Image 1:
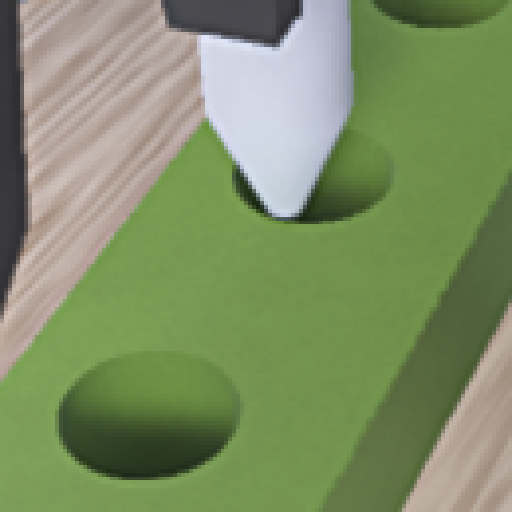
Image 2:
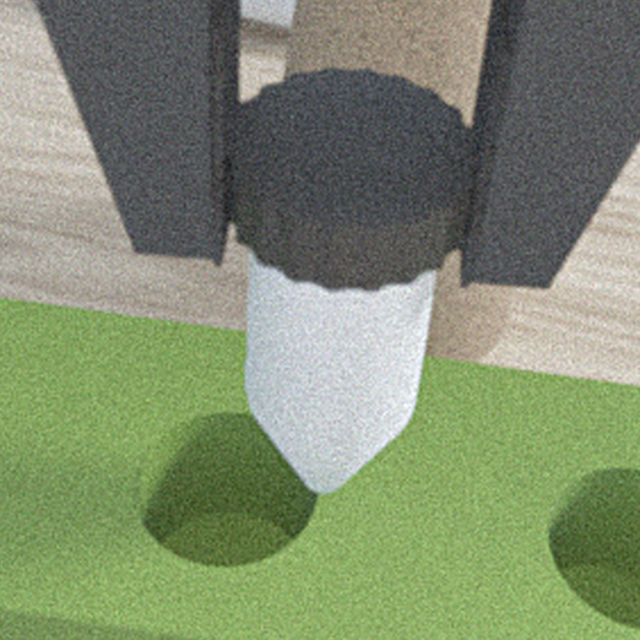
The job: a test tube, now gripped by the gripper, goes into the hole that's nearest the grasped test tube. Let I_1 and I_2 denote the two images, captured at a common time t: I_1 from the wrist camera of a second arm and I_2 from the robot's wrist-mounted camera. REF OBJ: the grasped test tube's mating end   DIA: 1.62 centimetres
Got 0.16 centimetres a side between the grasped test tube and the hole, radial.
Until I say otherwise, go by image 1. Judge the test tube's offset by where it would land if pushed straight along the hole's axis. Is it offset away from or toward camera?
Toward
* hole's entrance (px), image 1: [313, 172]
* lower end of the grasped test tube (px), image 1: [285, 205]
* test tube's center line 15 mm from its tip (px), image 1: [278, 97]
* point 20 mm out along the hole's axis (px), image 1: [306, 31]
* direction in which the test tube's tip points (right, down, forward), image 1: [0.03, 0.76, 0.65]
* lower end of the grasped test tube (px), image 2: [323, 476]
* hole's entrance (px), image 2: [227, 485]
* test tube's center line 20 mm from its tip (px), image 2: [334, 349]
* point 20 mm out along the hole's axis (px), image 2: [227, 360]
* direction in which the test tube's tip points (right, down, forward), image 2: [-0.06, 0.74, 0.67]
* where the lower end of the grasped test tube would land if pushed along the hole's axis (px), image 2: [321, 491]
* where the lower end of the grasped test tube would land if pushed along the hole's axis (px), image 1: [286, 223]
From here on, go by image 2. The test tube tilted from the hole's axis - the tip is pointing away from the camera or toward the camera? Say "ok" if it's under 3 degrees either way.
ok
